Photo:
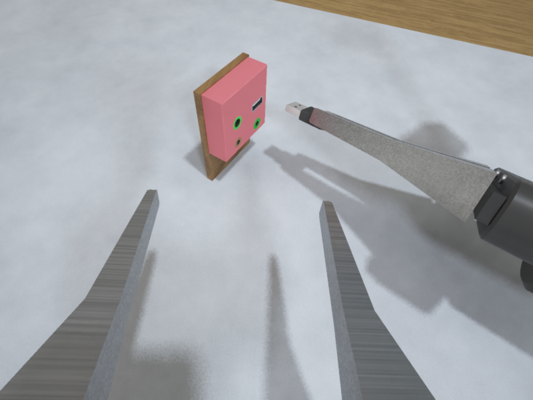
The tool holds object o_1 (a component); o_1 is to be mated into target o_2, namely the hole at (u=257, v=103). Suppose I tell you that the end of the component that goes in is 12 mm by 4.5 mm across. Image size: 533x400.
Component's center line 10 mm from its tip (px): (302, 111)
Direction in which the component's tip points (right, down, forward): [-0.79, -0.48, 0.37]

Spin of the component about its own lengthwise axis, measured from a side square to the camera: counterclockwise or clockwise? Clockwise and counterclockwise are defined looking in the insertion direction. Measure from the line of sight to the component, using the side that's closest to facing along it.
Counterclockwise

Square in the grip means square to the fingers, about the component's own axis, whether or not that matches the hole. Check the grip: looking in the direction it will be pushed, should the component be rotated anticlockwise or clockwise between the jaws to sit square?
It should be rotated clockwise between the jaws.

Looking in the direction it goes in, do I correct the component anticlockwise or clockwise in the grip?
clockwise

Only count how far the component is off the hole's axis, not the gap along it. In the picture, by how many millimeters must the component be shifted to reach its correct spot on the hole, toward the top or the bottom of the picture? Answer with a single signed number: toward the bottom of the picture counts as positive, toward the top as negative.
+7.6 mm

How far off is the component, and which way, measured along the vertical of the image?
7.6 mm toward the top
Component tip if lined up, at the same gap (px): (283, 115)
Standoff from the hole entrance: 21.2 mm

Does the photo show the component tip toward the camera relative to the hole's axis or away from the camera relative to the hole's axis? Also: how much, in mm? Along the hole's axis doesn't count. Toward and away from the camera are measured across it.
Away, 5.1 mm

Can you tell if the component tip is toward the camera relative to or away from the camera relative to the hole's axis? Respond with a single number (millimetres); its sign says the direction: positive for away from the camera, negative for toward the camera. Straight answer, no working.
5.1

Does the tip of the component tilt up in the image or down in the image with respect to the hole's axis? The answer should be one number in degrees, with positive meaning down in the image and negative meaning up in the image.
-1
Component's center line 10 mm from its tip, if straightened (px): (302, 111)
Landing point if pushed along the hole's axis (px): (264, 94)
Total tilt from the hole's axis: 6°
